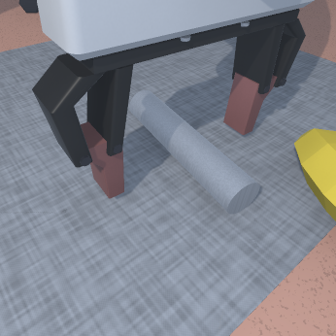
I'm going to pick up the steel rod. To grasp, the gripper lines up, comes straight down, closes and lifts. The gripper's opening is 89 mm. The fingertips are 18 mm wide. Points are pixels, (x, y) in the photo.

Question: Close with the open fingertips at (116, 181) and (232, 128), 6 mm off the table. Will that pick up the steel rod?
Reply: Yes.
